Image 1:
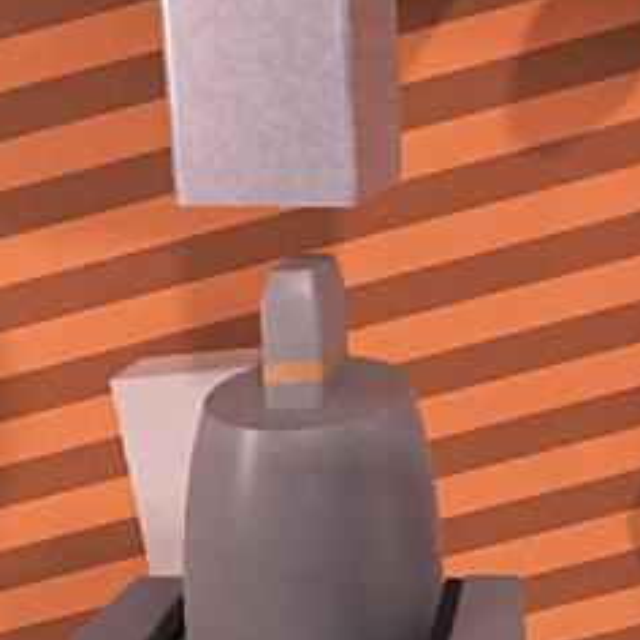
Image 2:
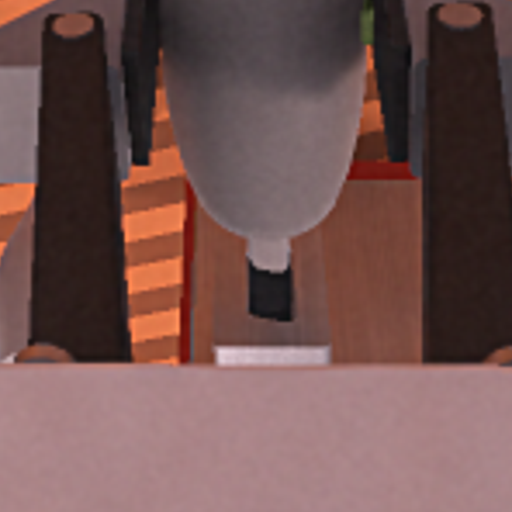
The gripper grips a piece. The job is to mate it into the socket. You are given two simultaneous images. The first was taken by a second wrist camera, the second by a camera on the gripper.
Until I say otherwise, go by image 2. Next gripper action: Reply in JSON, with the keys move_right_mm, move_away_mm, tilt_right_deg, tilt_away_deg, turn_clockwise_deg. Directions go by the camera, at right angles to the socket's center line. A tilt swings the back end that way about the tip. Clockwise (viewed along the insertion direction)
{"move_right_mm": 0.0, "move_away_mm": 0.1, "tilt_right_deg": 0, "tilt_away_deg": 0, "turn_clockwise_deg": 0}
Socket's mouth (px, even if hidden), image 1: (301, 189)
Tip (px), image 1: (304, 261)
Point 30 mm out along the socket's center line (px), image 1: (315, 461)
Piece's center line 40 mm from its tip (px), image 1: (321, 605)
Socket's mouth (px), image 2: (269, 282)
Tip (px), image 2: (268, 246)
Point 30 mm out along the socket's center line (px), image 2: (263, 128)
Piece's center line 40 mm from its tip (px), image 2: (261, 26)
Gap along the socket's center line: 7.6 mm
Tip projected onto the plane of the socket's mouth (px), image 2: (269, 282)
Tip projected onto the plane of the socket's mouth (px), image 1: (300, 189)

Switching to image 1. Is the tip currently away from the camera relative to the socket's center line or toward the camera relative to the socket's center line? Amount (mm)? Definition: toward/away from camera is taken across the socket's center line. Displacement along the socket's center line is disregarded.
0.0 mm
